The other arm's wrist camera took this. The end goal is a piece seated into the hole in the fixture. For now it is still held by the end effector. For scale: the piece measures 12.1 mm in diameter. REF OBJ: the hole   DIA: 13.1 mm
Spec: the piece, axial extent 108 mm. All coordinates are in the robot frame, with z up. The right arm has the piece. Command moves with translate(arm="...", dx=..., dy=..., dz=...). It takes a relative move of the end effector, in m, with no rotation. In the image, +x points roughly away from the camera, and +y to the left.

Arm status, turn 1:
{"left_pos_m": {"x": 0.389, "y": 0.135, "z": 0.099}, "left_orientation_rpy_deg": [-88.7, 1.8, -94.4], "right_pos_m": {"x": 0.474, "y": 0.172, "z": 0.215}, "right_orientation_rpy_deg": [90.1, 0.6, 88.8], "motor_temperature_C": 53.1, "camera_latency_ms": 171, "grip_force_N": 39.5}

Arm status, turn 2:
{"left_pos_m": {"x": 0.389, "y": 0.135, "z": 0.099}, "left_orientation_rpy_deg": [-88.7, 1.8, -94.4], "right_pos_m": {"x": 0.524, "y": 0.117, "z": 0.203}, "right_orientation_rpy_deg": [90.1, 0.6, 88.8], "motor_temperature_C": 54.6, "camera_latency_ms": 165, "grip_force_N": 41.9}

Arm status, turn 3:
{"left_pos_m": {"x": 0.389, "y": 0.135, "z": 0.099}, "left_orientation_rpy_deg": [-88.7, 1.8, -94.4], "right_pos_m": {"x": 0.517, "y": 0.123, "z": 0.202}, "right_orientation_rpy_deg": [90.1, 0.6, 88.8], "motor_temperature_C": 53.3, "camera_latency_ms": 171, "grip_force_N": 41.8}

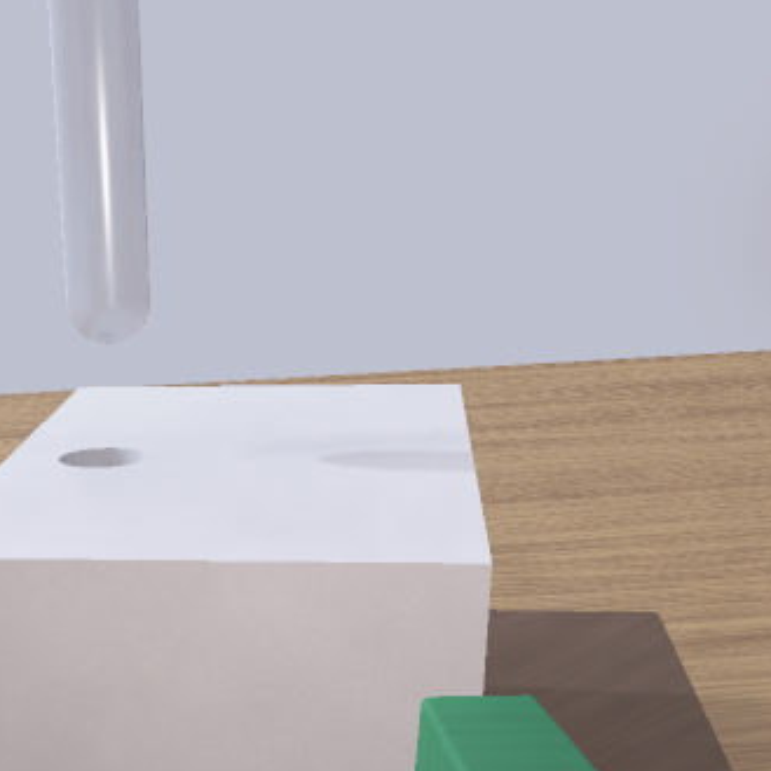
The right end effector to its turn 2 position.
translate(arm="right", dx=0.007, dy=-0.006, dz=0.001)
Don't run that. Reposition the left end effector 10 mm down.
translate(arm="left", dx=0.000, dy=0.000, dz=-0.010)
